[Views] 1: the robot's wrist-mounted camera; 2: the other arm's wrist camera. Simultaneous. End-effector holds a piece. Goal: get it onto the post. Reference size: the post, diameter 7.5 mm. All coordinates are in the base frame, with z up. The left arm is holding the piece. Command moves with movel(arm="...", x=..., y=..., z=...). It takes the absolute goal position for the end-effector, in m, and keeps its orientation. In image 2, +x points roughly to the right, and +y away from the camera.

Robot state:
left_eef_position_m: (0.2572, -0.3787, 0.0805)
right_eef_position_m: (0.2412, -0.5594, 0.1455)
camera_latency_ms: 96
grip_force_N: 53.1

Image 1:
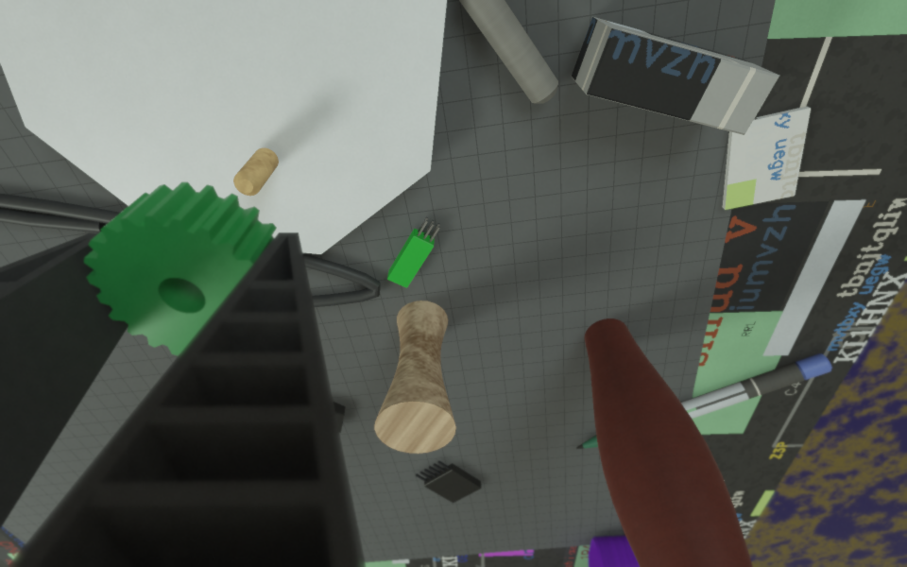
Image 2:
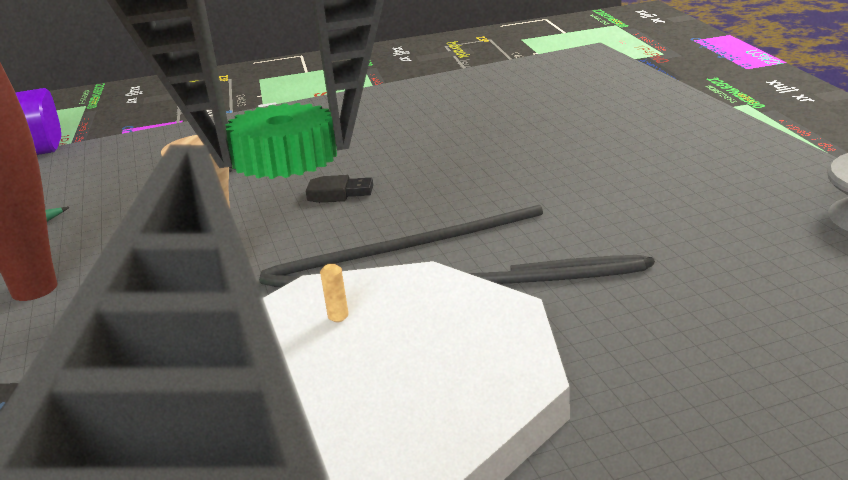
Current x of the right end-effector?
0.2412 m
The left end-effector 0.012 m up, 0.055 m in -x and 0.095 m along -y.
movel(arm="left", x=0.2022, y=-0.4737, z=0.0925)
